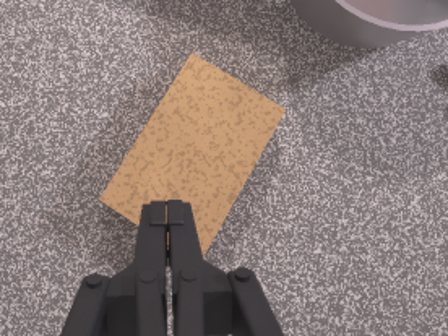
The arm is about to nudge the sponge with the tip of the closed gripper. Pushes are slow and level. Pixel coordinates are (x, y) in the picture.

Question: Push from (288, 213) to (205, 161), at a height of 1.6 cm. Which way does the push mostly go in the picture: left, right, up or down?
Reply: left

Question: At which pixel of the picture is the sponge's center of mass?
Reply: (193, 154)

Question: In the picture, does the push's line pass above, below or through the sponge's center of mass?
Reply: Through it

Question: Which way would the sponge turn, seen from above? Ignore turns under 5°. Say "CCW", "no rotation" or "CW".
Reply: no rotation
